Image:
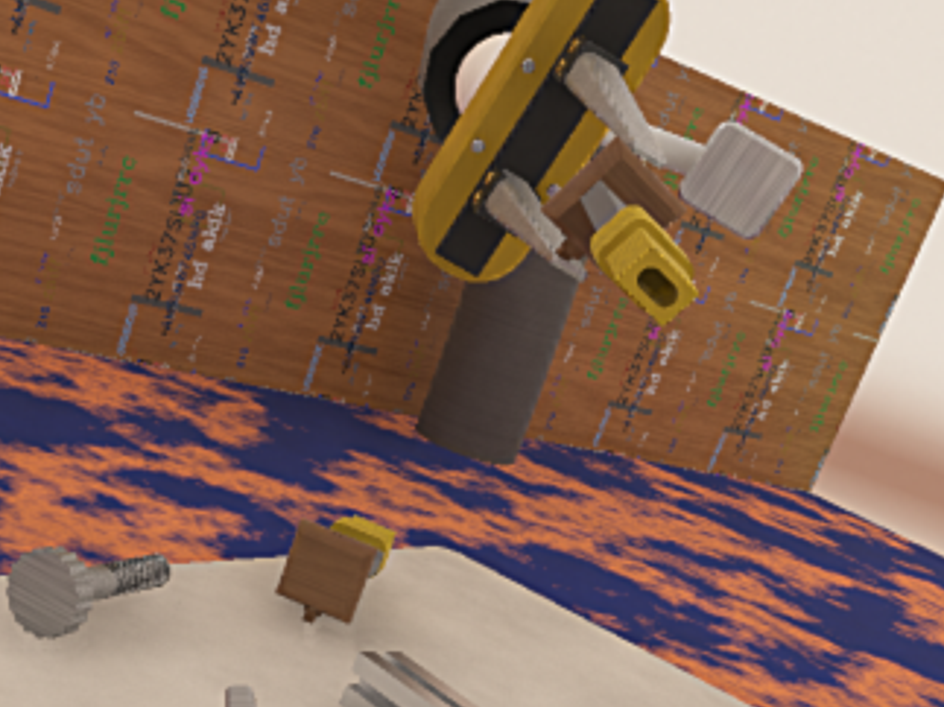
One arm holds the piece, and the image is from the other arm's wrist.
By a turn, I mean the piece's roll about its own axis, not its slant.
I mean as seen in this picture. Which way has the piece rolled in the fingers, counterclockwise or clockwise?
Clockwise
